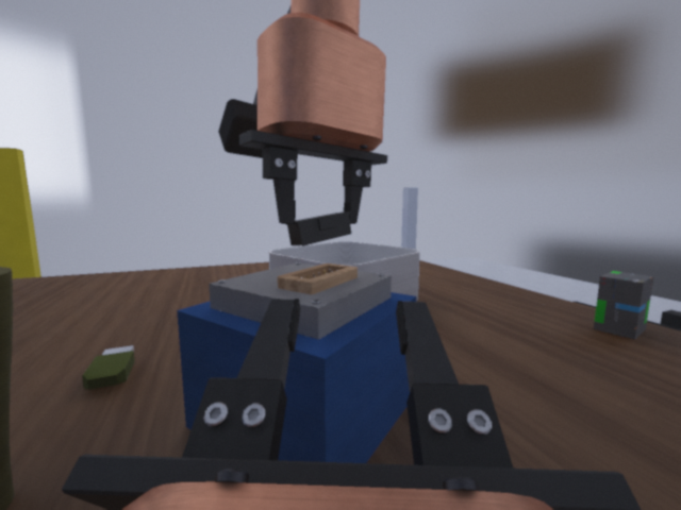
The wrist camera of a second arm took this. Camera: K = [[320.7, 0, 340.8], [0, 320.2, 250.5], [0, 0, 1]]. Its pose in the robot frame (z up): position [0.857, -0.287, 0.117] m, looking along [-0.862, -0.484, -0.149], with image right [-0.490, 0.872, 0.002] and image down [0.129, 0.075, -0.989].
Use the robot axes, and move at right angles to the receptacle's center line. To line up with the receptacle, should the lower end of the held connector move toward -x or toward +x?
+x
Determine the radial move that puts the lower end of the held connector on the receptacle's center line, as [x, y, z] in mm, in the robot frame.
[6.9, 2.6, 0.0]
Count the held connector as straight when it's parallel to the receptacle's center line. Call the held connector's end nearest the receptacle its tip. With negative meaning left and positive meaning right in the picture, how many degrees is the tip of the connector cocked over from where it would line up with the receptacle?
9°
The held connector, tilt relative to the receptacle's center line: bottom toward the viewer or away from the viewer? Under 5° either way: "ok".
ok
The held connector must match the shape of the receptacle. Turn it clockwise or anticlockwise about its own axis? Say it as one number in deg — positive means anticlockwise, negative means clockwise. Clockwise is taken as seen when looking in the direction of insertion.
18
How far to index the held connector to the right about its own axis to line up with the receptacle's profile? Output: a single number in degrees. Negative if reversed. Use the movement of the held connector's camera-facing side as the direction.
18
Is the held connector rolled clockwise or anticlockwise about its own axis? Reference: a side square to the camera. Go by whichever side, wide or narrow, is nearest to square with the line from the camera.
anticlockwise
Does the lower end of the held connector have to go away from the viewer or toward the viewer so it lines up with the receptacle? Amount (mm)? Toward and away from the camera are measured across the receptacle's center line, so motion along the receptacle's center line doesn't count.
Unclear from this view: probably between 15 mm toward and 1 mm toward. I'd look again from closer, or from another side.
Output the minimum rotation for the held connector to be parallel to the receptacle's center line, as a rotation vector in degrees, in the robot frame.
[-7, -5, 0]
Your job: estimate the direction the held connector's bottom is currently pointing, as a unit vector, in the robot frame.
[-0.09, 0.13, -0.99]
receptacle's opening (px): [320, 271]
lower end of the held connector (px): [322, 239]
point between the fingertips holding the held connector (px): [320, 224]
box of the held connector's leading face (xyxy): [290, 234, 351, 246]
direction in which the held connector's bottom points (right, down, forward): [0.15, 0.98, 0.16]
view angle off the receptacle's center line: 78°
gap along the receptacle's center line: 19 mm
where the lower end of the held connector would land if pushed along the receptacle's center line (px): [322, 269]
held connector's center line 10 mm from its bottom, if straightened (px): [322, 224]
